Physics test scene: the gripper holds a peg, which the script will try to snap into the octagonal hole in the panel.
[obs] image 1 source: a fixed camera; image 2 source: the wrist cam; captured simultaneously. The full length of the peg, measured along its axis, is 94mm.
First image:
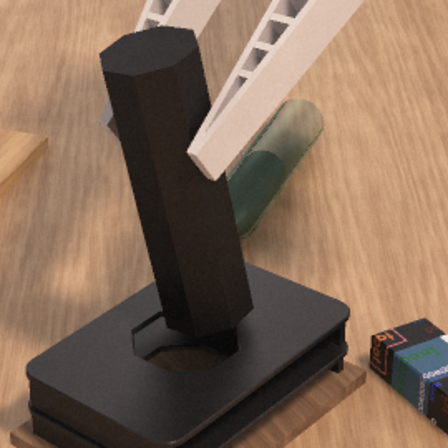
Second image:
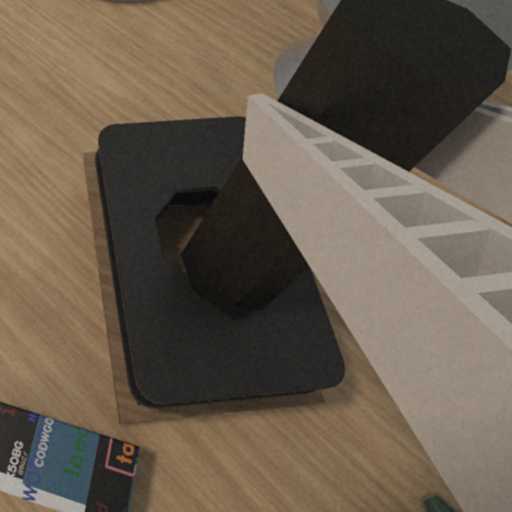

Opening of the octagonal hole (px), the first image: (185, 339)
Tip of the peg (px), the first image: (207, 307)
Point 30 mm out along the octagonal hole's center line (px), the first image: (184, 259)
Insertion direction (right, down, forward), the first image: [0.08, 0.84, 0.53]
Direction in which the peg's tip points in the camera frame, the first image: [0.26, 0.81, 0.53]
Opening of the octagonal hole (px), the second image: (207, 232)
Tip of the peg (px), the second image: (228, 268)
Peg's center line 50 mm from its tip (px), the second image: (304, 173)
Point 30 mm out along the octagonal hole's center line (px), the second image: (236, 193)
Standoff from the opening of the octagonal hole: 4.1 mm
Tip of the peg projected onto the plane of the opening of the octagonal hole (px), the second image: (224, 272)
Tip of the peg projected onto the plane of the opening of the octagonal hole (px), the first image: (207, 318)
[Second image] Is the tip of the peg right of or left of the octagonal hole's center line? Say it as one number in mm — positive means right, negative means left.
3.1
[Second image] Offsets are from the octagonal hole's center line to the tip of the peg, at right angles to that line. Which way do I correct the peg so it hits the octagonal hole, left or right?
left
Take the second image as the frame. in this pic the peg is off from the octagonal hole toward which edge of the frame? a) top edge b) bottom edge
b
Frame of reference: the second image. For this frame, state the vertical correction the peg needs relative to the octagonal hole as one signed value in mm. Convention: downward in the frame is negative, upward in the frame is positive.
+13.3 mm
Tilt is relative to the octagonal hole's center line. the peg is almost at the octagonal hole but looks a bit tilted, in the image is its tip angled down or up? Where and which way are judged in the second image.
its tip is angled down.
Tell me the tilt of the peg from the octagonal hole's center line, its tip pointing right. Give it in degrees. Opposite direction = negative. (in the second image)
-6
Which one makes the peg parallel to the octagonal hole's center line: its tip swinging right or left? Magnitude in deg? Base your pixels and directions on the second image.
Right, 6°
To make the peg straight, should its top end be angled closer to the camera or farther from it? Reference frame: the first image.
It should be angled farther from the camera.
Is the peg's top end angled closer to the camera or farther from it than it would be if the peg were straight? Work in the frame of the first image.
It's angled closer to the camera.
